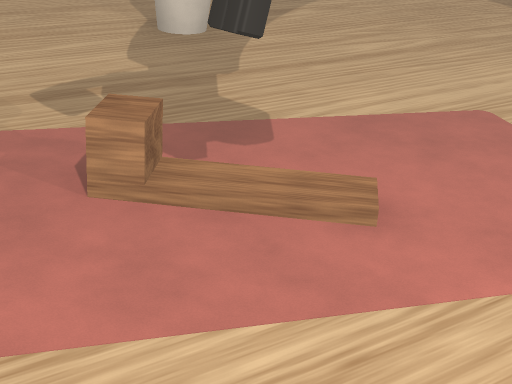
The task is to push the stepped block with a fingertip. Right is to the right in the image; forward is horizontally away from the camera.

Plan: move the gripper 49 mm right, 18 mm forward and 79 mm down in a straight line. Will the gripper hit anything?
No
